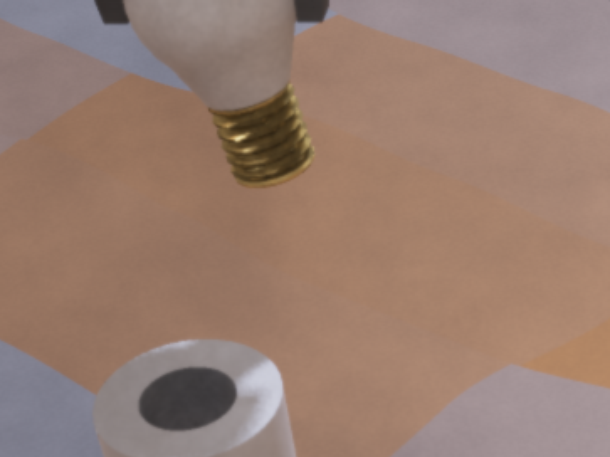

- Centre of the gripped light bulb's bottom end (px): x=275, y=167
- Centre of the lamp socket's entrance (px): x=187, y=398
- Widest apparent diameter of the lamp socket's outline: 100 px
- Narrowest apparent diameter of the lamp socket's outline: 62 px
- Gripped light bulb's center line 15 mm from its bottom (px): x=239, y=66
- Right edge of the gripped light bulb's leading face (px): x=315, y=154
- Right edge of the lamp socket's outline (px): x=236, y=388
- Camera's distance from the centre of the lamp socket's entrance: 20.9 cm
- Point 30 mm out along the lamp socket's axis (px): x=141, y=209
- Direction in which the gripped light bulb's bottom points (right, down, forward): [0.24, 0.74, 0.63]
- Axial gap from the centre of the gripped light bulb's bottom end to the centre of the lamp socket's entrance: 19.9 mm
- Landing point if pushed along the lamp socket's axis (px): x=295, y=285
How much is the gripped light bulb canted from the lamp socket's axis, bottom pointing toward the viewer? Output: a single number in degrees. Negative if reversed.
6
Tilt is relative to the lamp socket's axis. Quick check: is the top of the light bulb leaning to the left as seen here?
Yes.
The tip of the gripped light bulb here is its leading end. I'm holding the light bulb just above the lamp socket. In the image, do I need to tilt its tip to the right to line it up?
No
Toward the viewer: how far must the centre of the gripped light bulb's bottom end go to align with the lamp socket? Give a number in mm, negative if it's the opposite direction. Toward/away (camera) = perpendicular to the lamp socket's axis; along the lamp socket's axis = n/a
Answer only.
21.1
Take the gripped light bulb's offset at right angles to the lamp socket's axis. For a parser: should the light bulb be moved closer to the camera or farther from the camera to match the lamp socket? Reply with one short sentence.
It should be moved closer to the camera.
